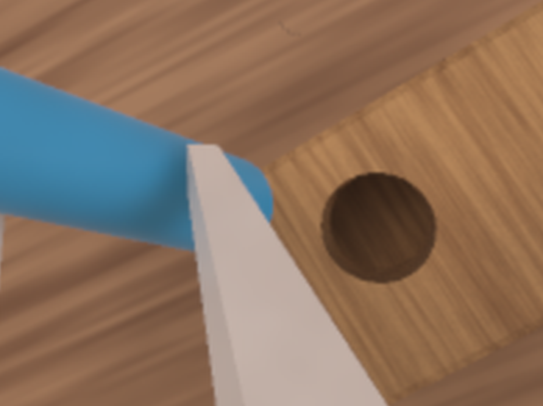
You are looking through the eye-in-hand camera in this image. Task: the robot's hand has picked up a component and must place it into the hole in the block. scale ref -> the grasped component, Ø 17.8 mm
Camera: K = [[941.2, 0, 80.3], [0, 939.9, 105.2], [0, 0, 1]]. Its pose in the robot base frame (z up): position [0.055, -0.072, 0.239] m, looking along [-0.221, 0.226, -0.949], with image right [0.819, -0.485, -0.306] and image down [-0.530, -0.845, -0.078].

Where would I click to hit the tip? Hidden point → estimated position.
(231, 208)
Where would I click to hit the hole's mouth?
(377, 227)
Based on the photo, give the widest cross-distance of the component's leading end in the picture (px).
77 px
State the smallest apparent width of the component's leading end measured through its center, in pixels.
68 px
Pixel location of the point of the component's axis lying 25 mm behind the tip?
(156, 186)
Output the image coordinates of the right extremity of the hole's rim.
(436, 228)
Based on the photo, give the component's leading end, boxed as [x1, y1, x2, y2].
[198, 170, 267, 246]
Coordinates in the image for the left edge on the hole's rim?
(320, 226)
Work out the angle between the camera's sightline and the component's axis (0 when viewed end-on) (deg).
28.9 degrees
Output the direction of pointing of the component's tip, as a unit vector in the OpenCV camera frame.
[0.60, 0.22, 0.77]
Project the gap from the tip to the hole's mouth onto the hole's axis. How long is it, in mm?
Unclear when looking along the axis: about 1 to 20 mm. A side view would help.
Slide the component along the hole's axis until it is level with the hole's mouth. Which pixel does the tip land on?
(243, 206)
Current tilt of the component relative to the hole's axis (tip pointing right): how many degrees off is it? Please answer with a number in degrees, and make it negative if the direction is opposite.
19.1
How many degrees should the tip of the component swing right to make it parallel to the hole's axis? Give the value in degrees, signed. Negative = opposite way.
-19.1
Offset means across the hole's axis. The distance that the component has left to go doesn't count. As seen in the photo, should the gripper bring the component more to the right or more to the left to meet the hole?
It should bring it more to the right.
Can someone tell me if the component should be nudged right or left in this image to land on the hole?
It should be nudged right.
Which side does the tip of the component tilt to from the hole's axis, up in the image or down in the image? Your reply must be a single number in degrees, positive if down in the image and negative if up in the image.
9.0
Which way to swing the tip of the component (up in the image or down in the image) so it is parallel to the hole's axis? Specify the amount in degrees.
up, 9.0 degrees
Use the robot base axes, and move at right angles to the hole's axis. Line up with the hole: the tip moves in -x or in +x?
+x
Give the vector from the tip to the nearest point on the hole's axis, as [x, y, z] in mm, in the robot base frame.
[19.2, -15.7, 0.0]
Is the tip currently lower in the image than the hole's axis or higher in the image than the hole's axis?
higher
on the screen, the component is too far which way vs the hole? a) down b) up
b
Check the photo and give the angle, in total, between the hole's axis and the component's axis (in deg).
21.3 degrees
